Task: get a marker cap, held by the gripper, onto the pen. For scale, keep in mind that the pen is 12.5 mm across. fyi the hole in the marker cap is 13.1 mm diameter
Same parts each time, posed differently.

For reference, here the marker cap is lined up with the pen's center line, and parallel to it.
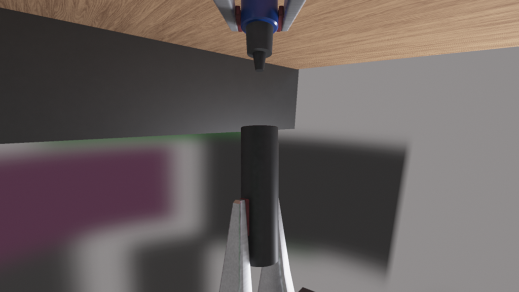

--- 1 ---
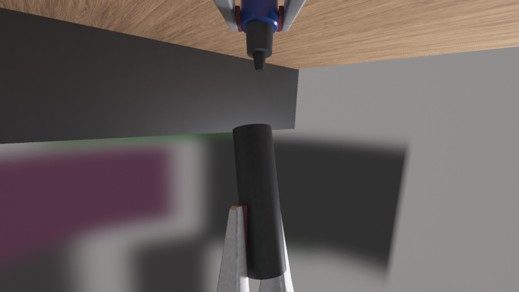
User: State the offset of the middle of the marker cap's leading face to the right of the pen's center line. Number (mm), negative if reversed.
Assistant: -3
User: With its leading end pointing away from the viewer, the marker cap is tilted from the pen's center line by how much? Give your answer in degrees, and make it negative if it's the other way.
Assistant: +6
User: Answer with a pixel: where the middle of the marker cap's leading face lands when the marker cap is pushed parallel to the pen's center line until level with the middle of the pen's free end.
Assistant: (251, 67)

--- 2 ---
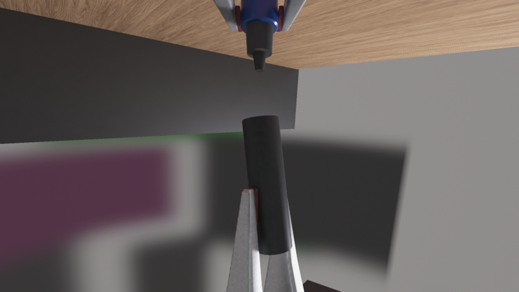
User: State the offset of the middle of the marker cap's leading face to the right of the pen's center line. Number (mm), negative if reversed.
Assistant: 0
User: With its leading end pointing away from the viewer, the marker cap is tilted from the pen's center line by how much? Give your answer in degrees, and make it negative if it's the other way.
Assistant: 0
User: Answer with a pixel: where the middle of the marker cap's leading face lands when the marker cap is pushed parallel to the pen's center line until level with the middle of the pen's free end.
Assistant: (260, 71)

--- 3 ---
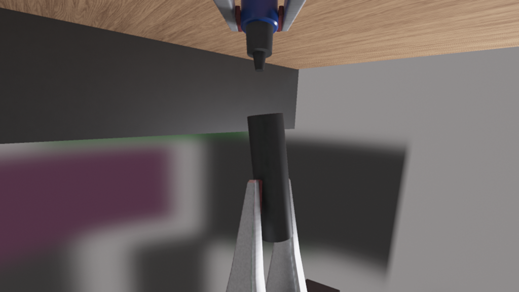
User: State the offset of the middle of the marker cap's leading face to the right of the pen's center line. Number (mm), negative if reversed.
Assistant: +2
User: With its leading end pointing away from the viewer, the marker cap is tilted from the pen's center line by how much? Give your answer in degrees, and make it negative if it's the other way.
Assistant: -7
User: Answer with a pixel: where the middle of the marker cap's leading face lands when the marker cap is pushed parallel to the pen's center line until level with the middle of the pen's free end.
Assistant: (265, 73)

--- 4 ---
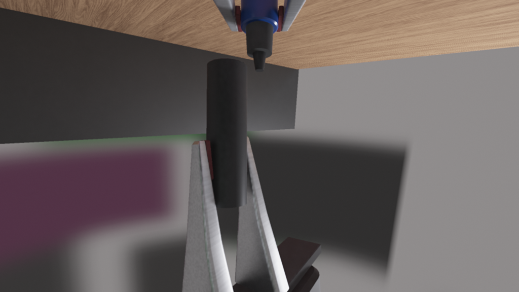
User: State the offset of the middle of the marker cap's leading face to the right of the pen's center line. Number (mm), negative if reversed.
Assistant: -14
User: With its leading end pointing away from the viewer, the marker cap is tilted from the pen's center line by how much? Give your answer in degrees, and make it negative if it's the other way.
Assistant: 0
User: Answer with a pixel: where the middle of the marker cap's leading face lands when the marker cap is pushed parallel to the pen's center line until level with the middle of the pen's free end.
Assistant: (227, 65)

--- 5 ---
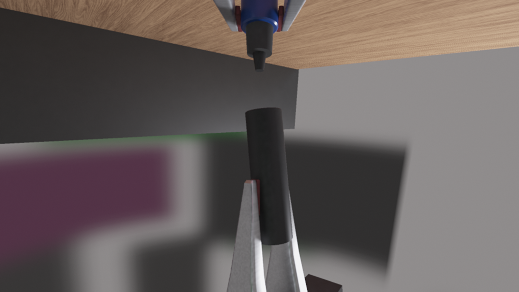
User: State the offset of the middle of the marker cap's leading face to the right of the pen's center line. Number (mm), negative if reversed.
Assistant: +2
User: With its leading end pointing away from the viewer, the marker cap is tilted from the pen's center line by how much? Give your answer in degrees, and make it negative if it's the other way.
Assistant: -1
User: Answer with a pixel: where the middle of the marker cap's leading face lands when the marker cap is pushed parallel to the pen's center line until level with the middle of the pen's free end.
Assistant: (263, 72)

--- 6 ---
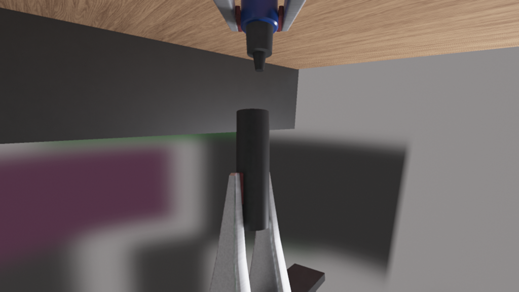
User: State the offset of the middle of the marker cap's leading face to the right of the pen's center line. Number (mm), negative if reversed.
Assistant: -3
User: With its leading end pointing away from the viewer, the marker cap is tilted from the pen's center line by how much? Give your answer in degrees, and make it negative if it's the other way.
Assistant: 0
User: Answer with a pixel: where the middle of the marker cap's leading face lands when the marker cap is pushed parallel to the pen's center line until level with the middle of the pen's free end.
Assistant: (252, 80)

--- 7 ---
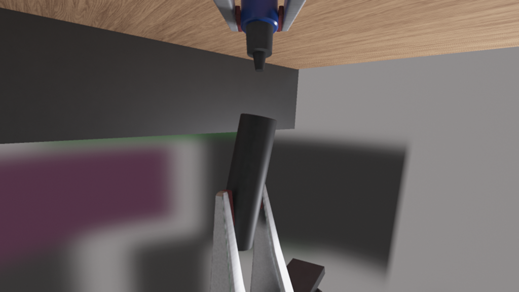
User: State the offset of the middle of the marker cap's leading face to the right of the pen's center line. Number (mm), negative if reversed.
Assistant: 0
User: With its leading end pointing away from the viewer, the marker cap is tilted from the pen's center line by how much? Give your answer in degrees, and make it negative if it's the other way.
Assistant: -3
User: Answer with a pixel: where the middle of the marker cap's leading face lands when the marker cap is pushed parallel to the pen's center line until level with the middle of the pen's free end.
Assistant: (259, 70)
